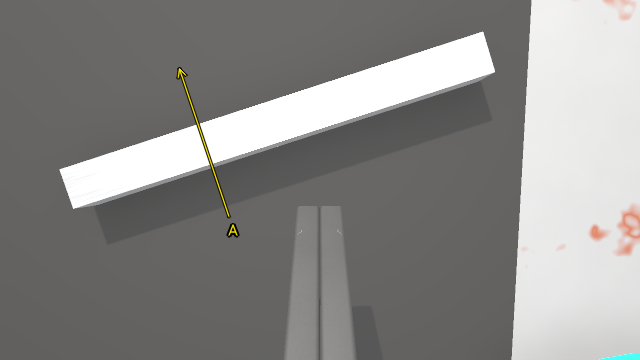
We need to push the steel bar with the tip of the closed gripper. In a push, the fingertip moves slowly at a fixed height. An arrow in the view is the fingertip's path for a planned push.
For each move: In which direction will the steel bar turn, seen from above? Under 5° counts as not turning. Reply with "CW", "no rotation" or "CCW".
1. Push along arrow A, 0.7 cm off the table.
CW
